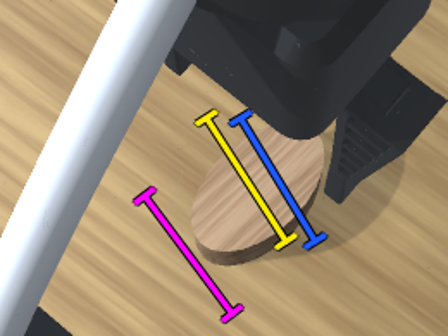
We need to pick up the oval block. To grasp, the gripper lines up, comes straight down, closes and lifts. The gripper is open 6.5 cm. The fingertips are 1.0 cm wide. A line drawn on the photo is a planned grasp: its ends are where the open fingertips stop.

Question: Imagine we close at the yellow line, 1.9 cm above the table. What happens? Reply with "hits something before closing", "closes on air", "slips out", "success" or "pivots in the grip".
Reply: success
